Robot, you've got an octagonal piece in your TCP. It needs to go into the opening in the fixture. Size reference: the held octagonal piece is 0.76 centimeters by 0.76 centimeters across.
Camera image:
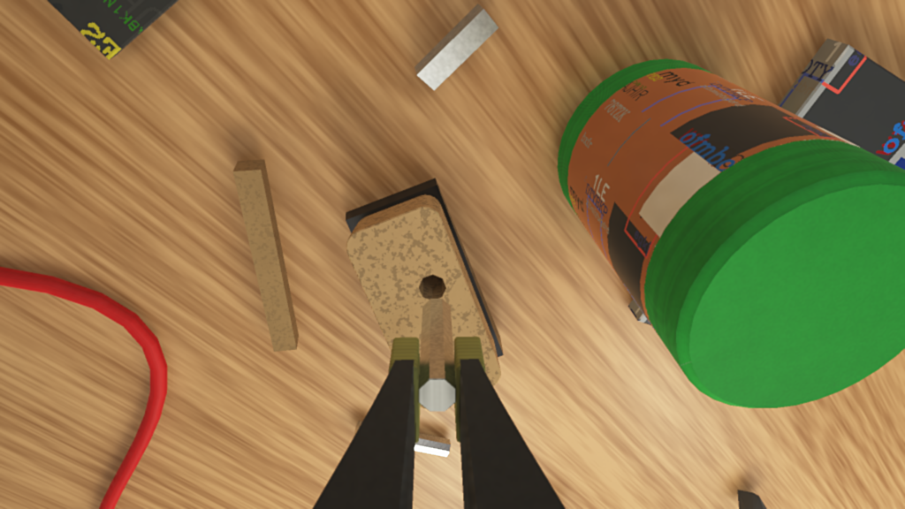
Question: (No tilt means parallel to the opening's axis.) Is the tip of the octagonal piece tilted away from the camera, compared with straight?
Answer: No

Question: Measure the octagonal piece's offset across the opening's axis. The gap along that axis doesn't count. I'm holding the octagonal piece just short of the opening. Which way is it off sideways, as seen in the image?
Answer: Right.
